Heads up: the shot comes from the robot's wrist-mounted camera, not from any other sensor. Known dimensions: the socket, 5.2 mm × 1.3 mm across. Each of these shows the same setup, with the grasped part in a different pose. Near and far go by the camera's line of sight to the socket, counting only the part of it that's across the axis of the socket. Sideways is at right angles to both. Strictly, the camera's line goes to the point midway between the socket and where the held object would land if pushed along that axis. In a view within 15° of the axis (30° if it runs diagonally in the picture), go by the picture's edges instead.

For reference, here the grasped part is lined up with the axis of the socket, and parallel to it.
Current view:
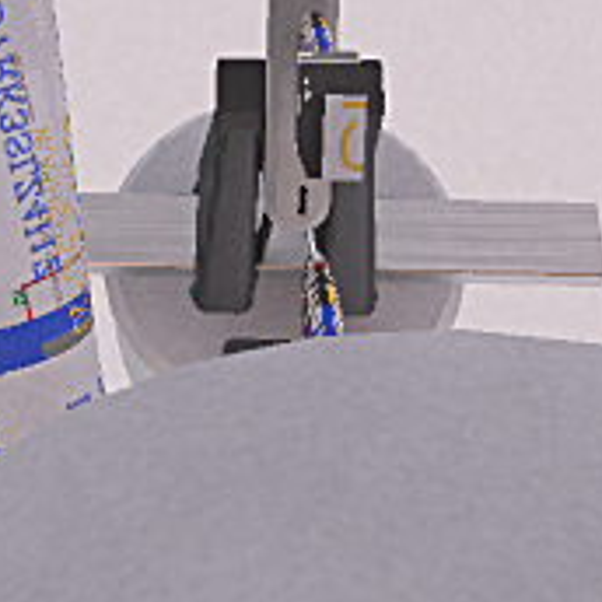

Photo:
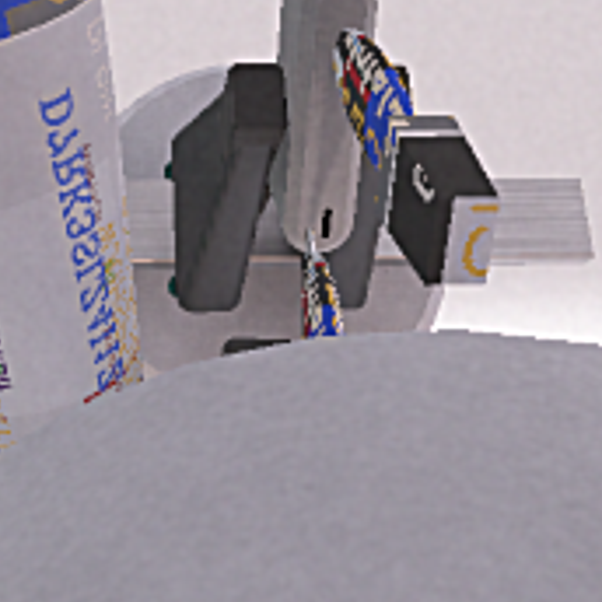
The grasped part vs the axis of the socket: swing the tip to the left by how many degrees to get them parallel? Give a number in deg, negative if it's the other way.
4

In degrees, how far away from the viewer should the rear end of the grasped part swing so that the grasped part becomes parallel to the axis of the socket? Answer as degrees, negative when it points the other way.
10

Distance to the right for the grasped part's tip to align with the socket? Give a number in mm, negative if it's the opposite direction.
3
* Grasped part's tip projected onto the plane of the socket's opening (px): [304, 230]
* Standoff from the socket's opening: 4 mm

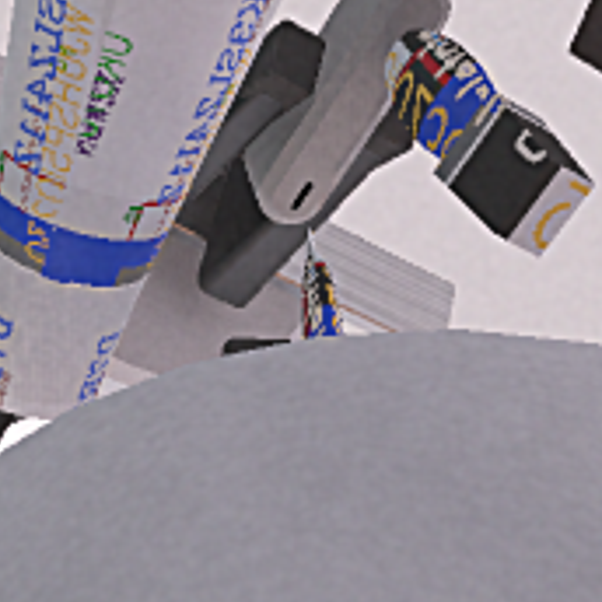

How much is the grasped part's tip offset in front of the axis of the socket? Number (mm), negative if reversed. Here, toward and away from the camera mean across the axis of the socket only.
-2

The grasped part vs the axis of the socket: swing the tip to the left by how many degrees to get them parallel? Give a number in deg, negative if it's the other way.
6

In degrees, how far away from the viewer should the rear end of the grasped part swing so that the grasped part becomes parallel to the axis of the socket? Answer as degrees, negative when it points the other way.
9

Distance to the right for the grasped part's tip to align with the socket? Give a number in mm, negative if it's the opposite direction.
2
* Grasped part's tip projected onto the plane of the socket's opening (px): [295, 212]
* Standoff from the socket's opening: 10 mm

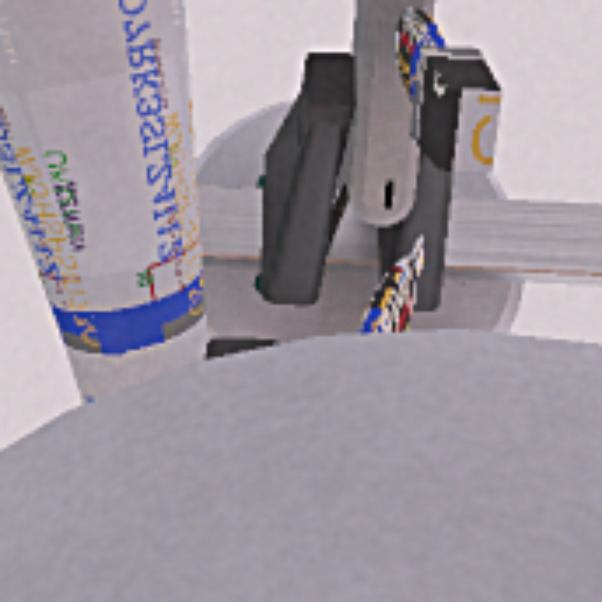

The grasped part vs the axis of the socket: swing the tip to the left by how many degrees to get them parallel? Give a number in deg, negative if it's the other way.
16

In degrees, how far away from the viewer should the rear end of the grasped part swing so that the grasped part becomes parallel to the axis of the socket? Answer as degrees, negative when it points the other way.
7

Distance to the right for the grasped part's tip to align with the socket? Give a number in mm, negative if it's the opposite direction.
-1
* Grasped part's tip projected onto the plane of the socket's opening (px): [398, 194]
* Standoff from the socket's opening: 25 mm

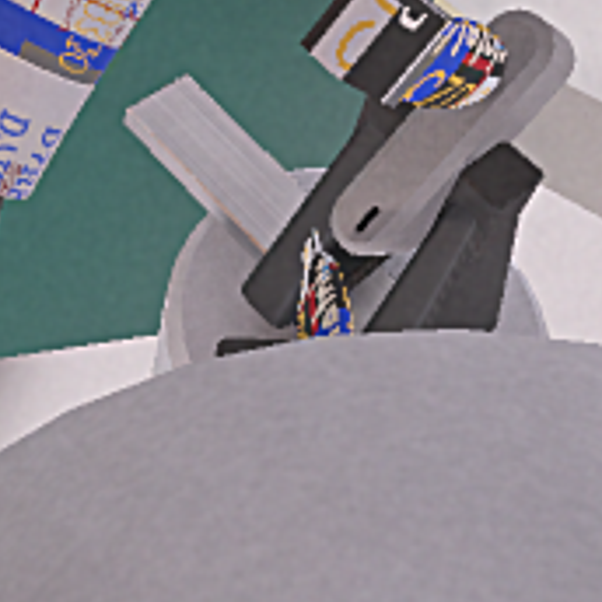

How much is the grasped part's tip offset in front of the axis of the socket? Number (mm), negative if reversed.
-6

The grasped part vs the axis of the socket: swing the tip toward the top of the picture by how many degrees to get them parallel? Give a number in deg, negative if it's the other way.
-22

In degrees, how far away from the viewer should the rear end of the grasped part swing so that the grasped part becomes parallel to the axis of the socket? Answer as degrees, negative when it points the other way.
26

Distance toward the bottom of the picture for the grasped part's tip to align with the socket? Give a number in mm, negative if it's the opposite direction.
-3
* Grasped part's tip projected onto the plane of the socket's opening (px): [328, 242]
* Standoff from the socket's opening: 7 mm

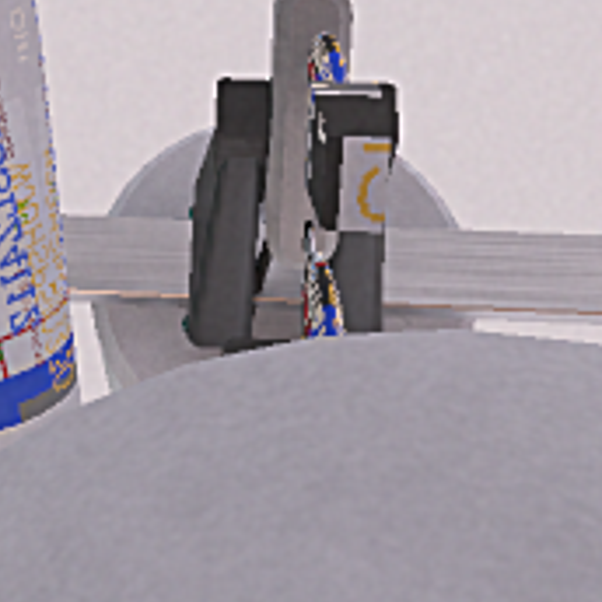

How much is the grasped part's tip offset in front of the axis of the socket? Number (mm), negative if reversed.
0

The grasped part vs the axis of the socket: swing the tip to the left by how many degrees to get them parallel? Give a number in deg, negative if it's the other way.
0

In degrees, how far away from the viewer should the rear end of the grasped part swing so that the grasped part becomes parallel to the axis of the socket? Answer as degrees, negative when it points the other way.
0

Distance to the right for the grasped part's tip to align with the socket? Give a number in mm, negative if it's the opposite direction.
0
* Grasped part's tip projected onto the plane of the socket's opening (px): [308, 235]
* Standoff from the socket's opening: 3 mm

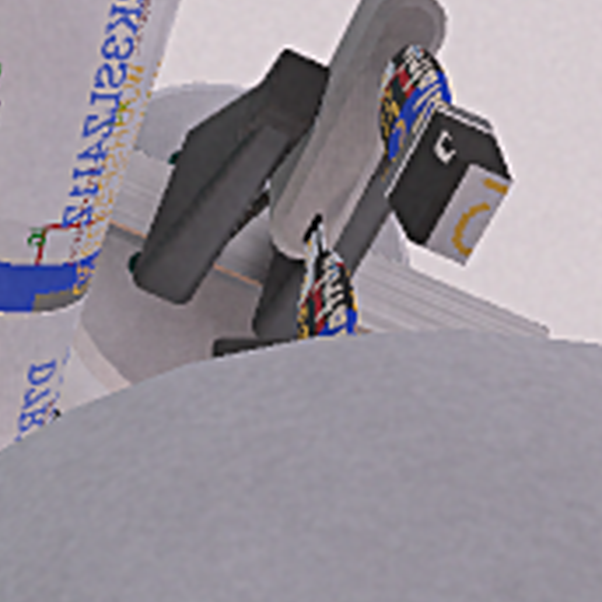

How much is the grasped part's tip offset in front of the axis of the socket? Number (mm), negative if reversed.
0

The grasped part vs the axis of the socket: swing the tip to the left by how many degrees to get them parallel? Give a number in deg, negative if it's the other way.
0

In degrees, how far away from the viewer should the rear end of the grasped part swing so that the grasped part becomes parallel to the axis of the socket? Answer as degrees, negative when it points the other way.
0

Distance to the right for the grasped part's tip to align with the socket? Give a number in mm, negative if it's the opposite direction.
0
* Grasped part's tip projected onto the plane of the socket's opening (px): [313, 228]
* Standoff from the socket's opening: 3 mm

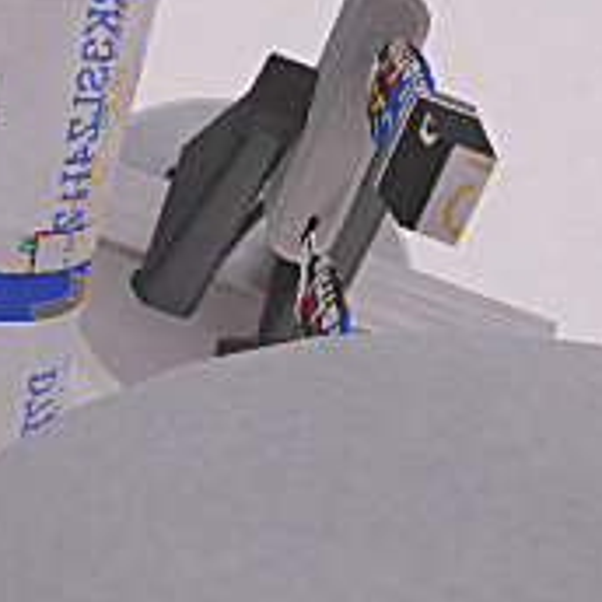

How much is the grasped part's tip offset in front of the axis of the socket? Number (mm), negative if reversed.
-1

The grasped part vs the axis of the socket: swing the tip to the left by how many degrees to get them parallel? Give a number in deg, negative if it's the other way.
-1

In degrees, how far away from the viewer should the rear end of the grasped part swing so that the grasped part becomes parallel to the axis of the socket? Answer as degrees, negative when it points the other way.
0

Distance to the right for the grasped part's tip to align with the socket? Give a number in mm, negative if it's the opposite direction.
1
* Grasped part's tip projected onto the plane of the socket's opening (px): [305, 236]
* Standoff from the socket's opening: 3 mm
